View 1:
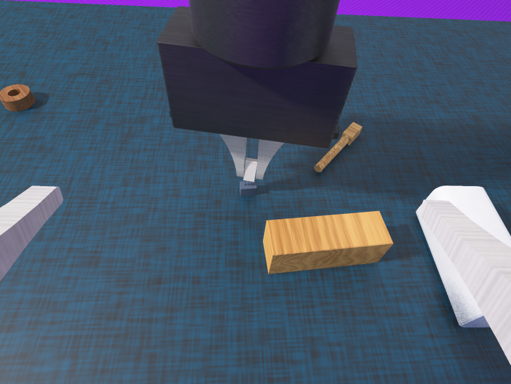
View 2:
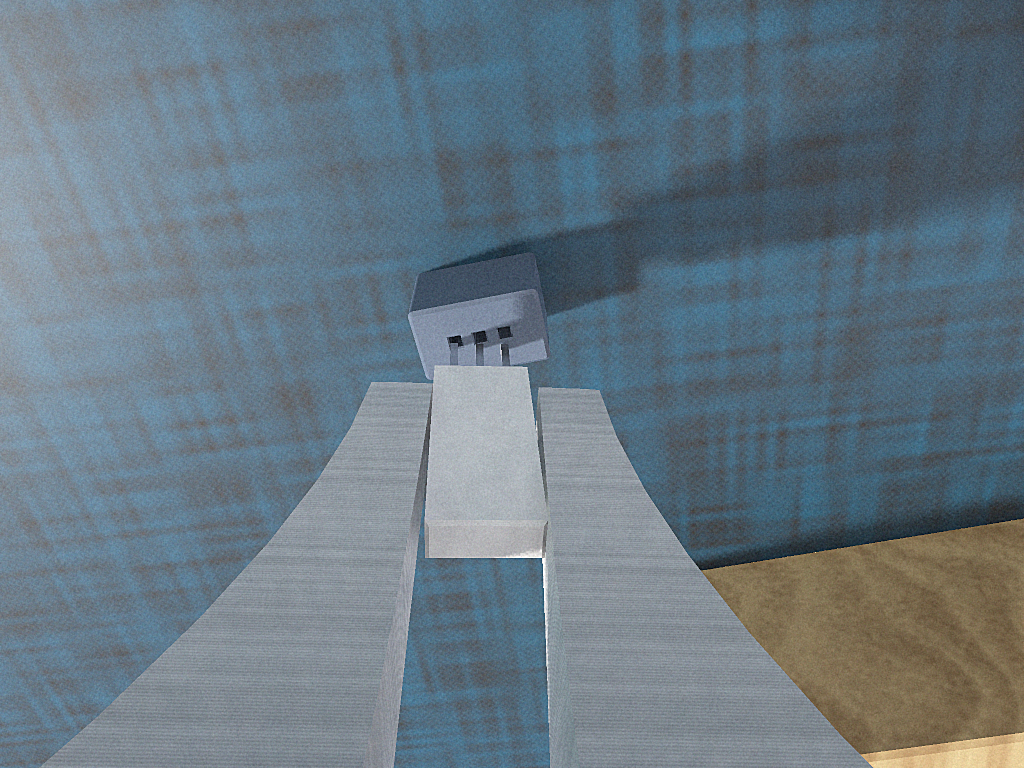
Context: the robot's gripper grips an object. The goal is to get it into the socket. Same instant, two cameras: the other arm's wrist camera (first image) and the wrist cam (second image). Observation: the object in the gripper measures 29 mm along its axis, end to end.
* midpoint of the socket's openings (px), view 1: (248, 184)
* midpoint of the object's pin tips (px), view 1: (248, 185)
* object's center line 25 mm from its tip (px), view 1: (251, 163)
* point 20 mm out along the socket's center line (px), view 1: (249, 168)
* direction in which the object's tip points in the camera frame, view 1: [-0.11, 0.61, 0.79]
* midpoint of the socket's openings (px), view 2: (480, 337)
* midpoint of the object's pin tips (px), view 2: (479, 346)
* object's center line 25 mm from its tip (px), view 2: (484, 503)
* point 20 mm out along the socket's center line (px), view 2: (473, 456)
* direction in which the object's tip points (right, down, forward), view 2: [-0.05, -0.51, 0.86]
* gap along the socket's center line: 0 mm
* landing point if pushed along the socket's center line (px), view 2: (479, 345)
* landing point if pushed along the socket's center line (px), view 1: (248, 185)
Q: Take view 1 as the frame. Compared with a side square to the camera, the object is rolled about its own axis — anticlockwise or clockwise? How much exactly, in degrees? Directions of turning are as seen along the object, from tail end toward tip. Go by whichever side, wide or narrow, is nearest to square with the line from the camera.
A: Hard to tell from this view: probably between 29 degrees clockwise and 13 degrees anticlockwise. A closer look or another angle would help.
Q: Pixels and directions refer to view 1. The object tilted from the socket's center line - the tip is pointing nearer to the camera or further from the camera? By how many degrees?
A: nearer, 1 degree
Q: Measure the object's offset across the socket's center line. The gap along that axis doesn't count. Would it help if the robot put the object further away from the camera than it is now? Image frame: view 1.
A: Yes
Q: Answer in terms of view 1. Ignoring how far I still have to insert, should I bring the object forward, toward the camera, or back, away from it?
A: I should bring it back.
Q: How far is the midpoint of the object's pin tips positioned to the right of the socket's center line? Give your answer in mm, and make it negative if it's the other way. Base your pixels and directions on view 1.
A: 0
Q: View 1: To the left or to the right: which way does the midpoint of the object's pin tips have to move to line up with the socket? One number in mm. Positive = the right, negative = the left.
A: 0
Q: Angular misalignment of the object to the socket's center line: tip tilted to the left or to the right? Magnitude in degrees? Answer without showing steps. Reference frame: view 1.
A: left, 2 degrees
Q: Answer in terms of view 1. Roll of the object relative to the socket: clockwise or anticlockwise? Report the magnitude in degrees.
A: clockwise, 14 degrees
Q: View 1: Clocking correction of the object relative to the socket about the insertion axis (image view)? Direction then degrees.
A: CCW 14 deg
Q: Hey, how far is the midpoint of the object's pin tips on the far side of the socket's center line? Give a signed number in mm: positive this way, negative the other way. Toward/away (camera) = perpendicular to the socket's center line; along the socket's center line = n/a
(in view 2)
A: +1
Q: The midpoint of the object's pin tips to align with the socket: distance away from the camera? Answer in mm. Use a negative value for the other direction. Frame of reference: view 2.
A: -1
